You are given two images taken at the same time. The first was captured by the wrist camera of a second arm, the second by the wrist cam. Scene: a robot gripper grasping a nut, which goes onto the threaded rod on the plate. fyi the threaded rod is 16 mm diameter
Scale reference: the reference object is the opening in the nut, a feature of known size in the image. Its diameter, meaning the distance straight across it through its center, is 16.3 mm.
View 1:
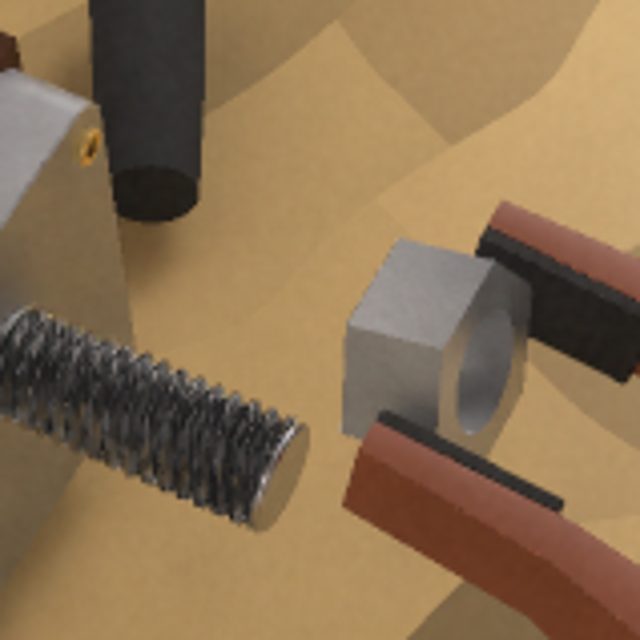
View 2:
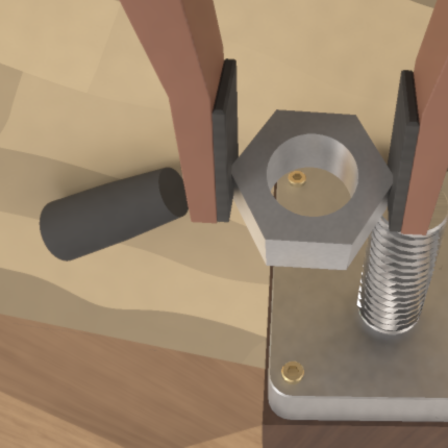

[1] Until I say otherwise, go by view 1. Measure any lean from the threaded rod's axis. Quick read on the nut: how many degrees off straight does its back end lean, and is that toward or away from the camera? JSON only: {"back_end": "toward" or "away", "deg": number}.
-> {"back_end": "toward", "deg": 13.3}

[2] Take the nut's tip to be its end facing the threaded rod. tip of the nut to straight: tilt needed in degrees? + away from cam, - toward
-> -13.3°

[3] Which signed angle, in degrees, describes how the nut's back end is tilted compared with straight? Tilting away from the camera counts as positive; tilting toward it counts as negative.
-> -13.3°

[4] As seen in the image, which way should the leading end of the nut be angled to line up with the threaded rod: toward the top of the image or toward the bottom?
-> top

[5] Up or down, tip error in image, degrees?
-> Down 7.3°

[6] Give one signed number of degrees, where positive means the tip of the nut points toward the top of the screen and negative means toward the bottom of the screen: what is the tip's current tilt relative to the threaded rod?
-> -7.3

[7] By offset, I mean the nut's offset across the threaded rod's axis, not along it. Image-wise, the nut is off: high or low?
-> High

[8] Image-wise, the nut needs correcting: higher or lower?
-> Lower

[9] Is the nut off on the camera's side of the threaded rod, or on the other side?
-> the other side

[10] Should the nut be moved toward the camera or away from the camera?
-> toward the camera
